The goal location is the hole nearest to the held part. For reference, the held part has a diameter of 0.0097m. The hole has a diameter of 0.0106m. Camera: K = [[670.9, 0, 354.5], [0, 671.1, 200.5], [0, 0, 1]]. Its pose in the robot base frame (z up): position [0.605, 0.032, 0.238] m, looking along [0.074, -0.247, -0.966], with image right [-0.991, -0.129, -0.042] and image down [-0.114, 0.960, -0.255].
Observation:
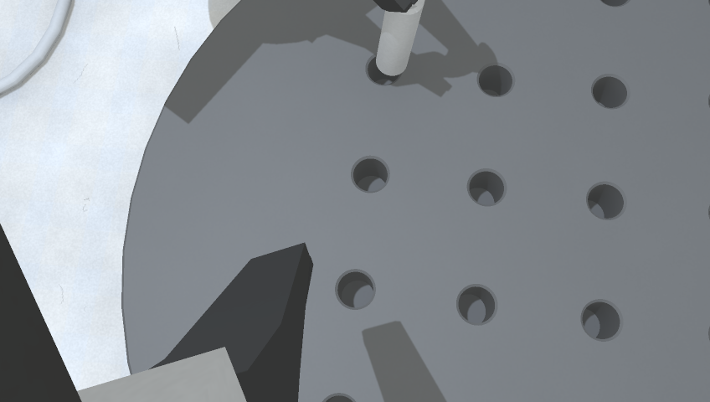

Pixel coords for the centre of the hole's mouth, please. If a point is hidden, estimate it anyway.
(384, 68)

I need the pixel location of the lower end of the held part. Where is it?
(391, 63)

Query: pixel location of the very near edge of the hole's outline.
(383, 83)

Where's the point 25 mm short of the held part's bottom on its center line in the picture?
(401, 17)

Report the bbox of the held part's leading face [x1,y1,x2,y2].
[378, 52, 403, 74]

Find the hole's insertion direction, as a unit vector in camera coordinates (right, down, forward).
[0.04, 0.25, 0.97]

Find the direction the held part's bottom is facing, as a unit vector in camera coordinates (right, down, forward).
[-0.07, 0.31, 0.95]

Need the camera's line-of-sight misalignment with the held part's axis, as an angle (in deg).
30.3°

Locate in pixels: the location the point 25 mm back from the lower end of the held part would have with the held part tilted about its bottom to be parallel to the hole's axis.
(392, 21)

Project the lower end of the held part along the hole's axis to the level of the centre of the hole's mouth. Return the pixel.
(391, 72)

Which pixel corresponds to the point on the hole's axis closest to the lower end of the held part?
(384, 58)

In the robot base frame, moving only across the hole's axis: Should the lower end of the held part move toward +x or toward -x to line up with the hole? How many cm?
+x, 0.24 cm

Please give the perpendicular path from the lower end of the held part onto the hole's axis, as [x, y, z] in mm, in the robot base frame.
[2.4, -1.2, 0.0]

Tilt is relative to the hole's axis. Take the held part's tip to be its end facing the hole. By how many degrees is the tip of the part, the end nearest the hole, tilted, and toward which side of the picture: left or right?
6.1° to the left

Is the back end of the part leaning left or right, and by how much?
Right, 6.1°

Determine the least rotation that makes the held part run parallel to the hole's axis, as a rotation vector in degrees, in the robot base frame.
[-4, 6, 0]

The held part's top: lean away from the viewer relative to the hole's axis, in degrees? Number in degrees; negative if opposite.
3.3

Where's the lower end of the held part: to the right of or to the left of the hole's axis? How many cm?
right, 0.22 cm

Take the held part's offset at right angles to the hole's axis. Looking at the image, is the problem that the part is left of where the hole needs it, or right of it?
It's right of it.

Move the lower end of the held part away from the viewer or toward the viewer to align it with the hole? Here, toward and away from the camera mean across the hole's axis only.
away

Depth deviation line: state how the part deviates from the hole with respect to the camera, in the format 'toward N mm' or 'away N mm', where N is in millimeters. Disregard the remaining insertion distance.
toward 1.5 mm
